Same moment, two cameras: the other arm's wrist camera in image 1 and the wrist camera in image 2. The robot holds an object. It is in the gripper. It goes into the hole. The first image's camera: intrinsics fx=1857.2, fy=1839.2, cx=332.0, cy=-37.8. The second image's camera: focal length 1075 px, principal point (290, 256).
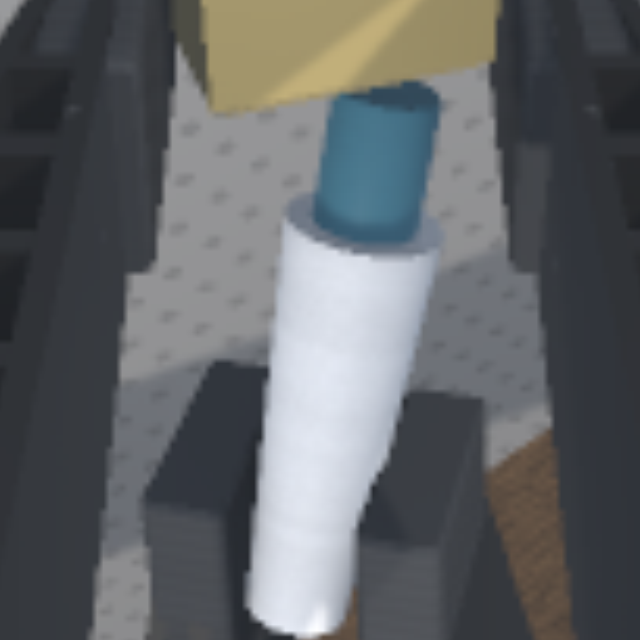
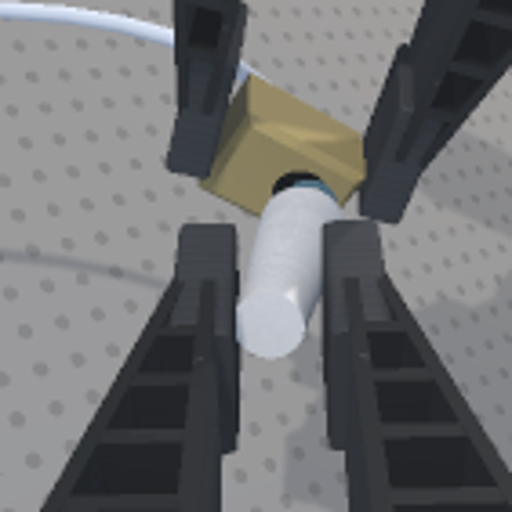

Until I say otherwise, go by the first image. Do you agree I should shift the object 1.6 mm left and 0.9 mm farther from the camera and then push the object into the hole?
No. Swing the object's back end 12° right and 12° farther from the camera, pivoting on its tip. Then make that move, and push it straight in.
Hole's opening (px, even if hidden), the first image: (367, 43)
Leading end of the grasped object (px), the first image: (388, 90)
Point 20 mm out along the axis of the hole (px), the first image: (375, 242)
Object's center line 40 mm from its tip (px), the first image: (312, 513)
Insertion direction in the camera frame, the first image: [-0.04, -0.89, -0.46]
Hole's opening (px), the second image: (299, 195)
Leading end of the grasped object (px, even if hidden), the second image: (310, 205)
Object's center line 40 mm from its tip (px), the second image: (278, 296)
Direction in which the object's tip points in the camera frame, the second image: [0.12, -0.34, 0.93]
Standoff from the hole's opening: 4.1 mm
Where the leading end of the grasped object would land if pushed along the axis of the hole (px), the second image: (310, 192)
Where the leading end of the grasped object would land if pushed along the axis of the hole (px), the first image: (386, 48)
